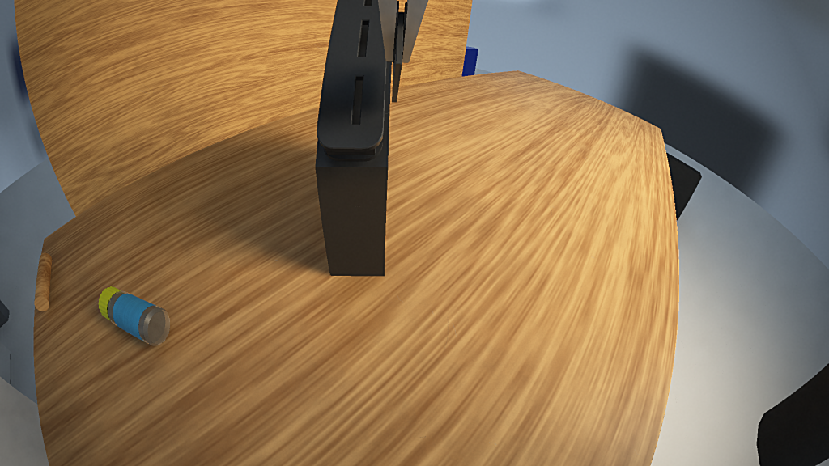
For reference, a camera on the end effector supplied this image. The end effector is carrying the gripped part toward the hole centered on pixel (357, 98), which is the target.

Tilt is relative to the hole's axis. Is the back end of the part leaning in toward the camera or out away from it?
toward

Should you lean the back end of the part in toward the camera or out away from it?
away

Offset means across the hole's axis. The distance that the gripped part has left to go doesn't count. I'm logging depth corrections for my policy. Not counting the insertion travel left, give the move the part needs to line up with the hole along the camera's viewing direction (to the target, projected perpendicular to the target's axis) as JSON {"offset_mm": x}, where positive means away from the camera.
{"offset_mm": -7.1}

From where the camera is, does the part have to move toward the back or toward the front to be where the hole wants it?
front

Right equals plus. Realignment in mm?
-16.5 mm

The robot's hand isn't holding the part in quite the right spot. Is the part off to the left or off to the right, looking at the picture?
It's off to the right.
